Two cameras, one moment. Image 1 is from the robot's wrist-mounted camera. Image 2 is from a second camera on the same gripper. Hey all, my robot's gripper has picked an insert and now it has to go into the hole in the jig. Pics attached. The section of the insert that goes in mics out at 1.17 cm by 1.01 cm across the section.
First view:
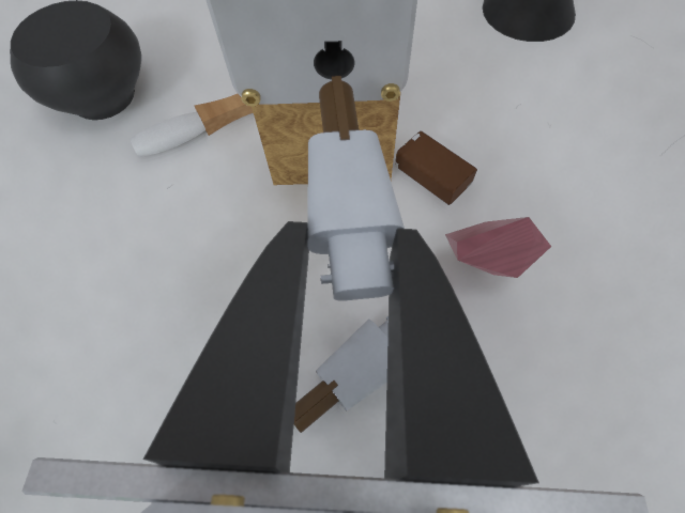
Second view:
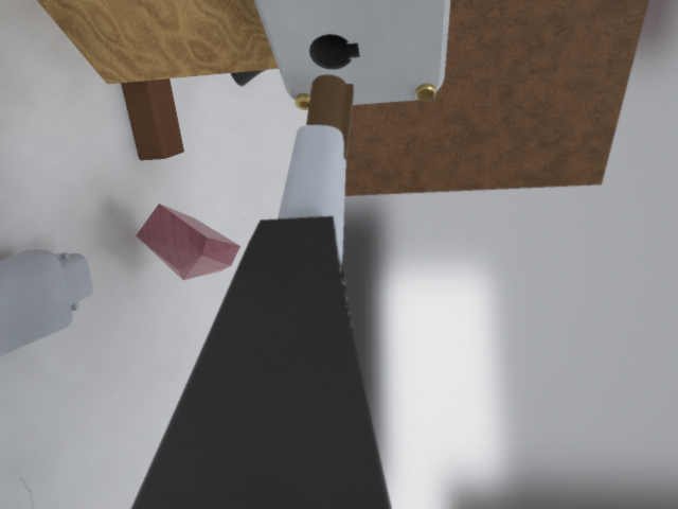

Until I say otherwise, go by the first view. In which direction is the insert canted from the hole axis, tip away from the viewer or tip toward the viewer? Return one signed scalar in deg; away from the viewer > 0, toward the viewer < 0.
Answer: -4
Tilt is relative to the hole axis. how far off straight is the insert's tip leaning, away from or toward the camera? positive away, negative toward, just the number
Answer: -4°
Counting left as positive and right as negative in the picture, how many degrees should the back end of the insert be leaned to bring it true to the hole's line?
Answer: 5°
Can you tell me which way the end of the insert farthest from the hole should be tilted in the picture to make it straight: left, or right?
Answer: Left
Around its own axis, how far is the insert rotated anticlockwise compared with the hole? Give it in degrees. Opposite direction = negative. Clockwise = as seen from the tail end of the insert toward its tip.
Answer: -4
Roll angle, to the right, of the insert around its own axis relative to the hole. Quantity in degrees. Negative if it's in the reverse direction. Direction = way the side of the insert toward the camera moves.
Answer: 4
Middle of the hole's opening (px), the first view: (334, 63)
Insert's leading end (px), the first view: (335, 92)
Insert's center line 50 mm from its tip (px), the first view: (357, 247)
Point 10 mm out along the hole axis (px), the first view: (334, 87)
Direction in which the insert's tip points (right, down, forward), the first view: [-0.11, -0.92, 0.38]
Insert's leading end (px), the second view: (329, 86)
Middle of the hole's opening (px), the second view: (331, 52)
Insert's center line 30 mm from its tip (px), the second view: (317, 185)
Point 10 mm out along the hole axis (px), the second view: (329, 79)
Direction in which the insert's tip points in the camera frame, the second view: [0.10, -0.95, 0.29]
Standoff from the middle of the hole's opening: 12.0 mm
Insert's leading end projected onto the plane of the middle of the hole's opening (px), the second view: (331, 53)
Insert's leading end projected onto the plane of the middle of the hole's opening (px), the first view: (335, 63)
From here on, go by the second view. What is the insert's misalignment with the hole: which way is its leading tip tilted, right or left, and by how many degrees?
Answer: Right, 3 degrees
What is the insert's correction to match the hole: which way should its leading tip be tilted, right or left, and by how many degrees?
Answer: Left, 3 degrees
